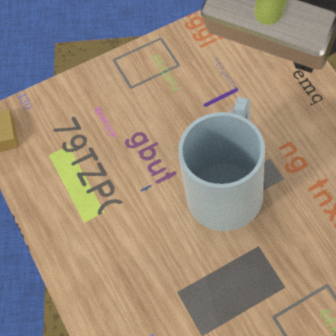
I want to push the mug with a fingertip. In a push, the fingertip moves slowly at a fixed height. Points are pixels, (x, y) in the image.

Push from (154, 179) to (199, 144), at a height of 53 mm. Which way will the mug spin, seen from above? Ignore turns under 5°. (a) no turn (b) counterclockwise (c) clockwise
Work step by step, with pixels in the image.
In the image, it goes mostly right.
The center of mass is at (225, 171). Projected to the push's height, it's at (225, 165).
The push's line passes above the center of mass.
Pushing right, above the center of mass, turns it clockwise.
Answer: c
